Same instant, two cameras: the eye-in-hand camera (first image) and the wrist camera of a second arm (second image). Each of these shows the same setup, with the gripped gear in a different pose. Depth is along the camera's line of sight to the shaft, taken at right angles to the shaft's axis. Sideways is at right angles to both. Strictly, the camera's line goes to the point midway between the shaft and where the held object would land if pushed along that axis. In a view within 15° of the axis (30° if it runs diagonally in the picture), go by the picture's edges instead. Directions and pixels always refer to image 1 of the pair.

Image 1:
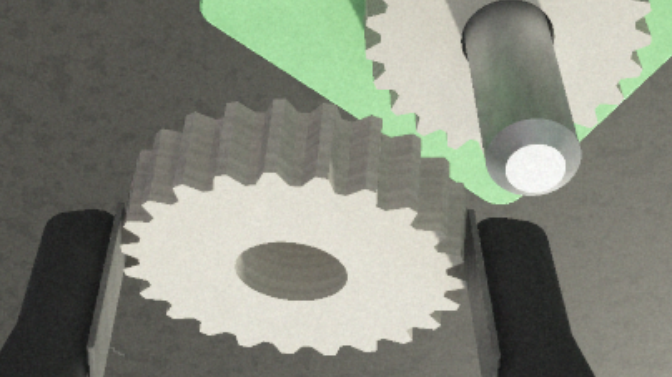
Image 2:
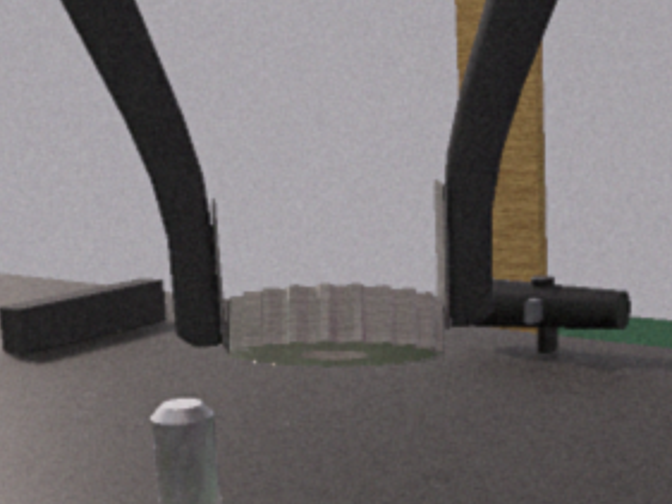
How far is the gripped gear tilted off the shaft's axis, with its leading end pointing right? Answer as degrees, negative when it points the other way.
7
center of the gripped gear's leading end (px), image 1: (299, 201)
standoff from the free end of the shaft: 6 mm

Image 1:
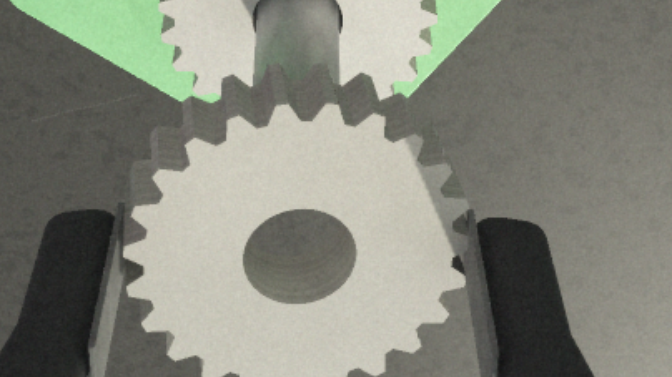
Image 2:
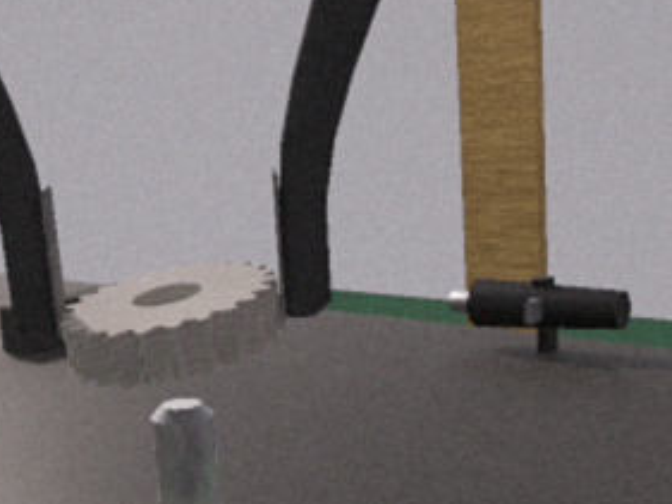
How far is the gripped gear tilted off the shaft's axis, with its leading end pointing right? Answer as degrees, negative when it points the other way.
-7
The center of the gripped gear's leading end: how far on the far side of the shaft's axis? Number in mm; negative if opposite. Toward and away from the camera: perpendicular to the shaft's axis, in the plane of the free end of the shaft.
0
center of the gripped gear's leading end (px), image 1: (290, 210)
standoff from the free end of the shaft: 10 mm

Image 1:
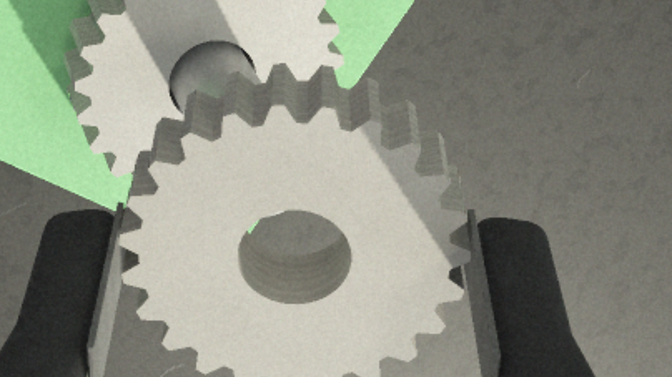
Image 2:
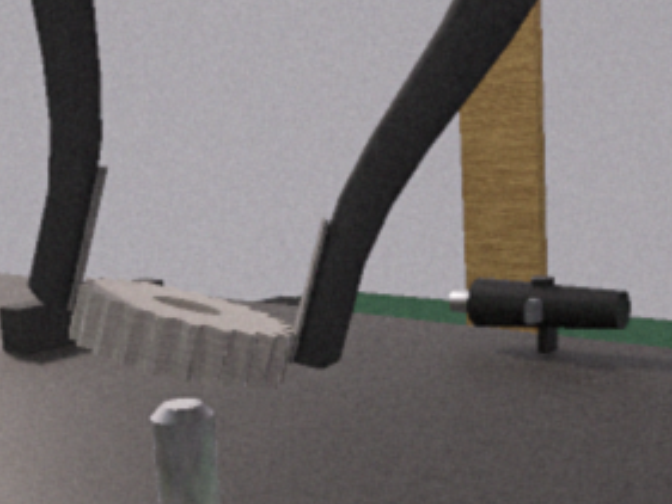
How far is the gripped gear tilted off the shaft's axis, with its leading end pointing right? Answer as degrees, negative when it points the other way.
17
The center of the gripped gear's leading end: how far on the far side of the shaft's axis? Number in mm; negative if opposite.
-2
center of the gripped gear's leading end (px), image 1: (295, 210)
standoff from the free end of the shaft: 9 mm

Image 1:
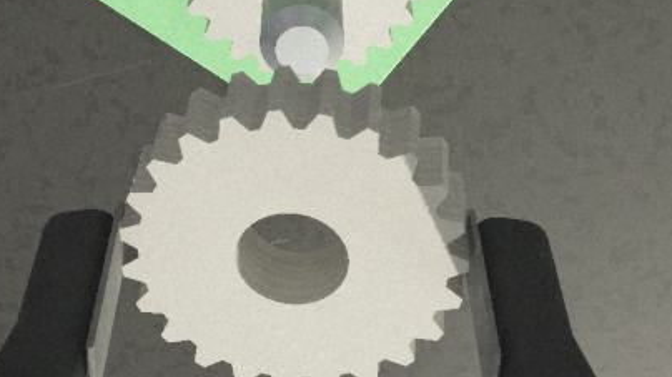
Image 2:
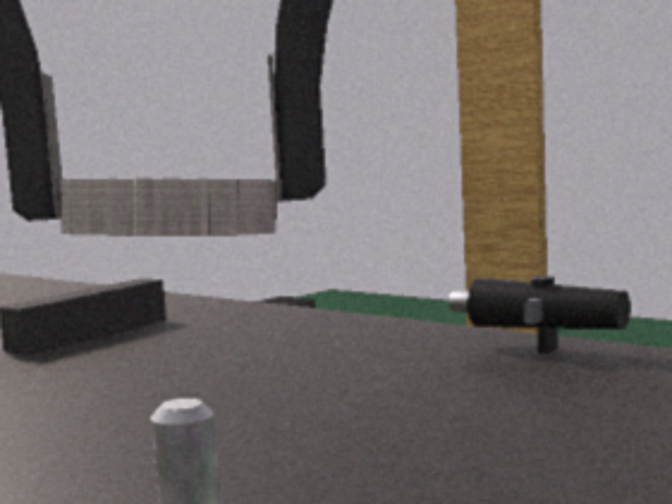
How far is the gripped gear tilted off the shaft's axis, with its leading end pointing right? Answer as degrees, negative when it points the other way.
5
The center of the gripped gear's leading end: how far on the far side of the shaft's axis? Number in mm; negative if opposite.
5
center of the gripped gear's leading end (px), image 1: (299, 209)
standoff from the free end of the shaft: 28 mm

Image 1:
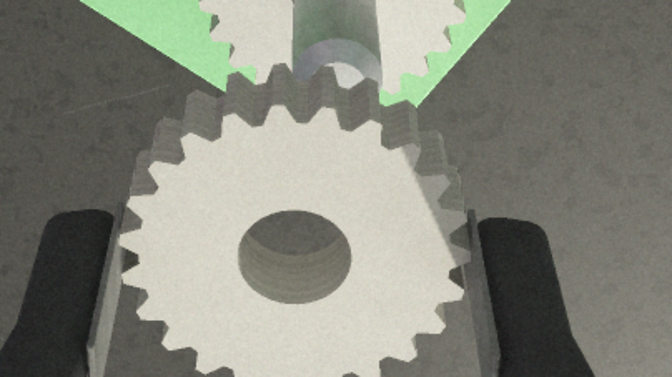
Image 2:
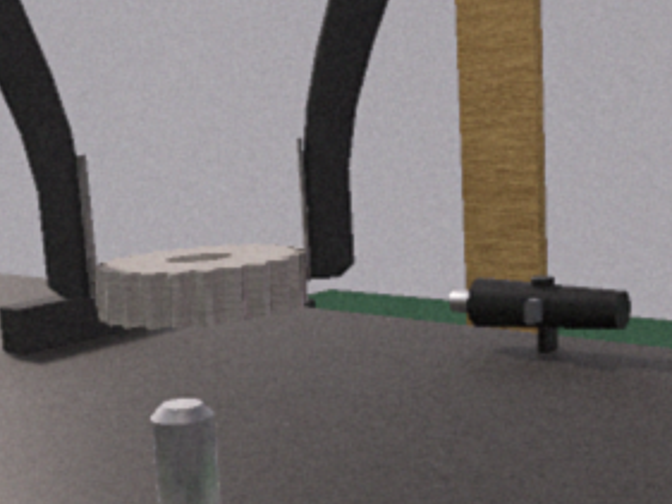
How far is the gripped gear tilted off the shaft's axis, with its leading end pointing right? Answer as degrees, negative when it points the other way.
0
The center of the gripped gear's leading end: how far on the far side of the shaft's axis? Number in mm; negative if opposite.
7
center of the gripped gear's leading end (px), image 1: (295, 210)
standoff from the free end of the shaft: 15 mm

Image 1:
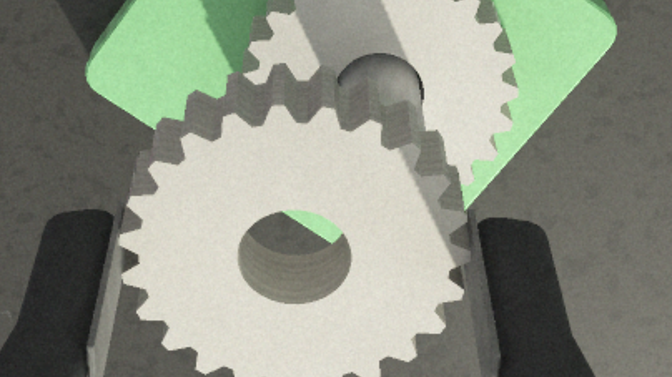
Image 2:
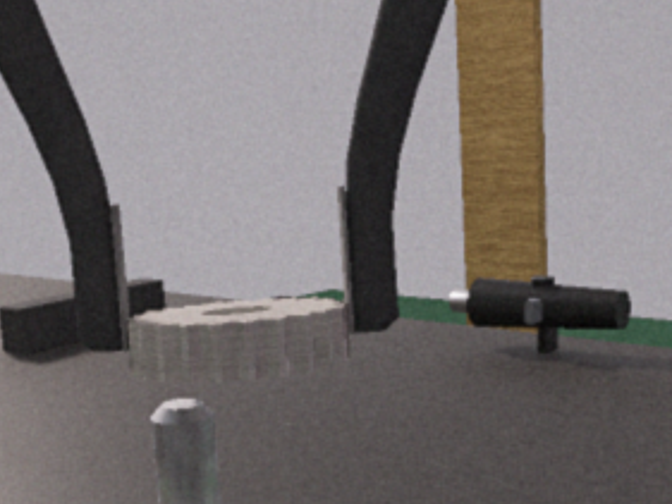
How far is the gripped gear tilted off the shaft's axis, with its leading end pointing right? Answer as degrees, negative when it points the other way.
0
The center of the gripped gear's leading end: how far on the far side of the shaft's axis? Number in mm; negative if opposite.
-2
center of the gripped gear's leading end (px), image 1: (295, 210)
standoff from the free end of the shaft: 7 mm
